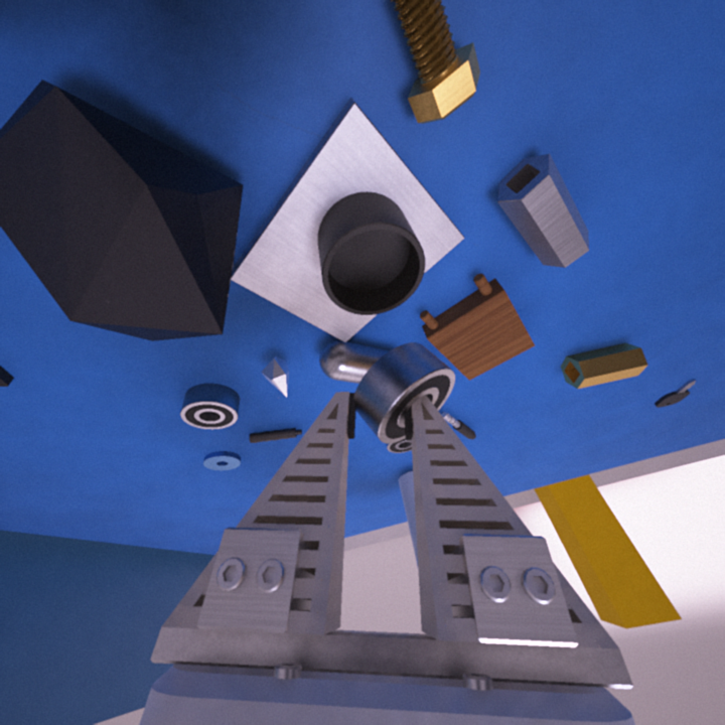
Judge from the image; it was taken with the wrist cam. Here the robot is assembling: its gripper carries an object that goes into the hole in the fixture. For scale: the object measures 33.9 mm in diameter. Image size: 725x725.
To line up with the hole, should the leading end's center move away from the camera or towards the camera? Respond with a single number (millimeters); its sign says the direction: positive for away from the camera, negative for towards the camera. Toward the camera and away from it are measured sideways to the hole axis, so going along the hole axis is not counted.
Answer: -23.6
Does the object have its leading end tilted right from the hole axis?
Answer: no
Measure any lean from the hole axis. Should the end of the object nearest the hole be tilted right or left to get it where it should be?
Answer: right
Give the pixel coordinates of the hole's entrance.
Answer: (374, 275)
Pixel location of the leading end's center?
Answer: (392, 381)
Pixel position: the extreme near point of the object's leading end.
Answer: (384, 354)
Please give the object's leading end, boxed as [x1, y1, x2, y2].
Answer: [353, 342, 426, 415]
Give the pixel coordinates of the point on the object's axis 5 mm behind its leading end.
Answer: (400, 389)
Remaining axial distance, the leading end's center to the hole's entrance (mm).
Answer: 31.2 mm
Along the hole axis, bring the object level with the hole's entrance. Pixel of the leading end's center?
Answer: (376, 323)
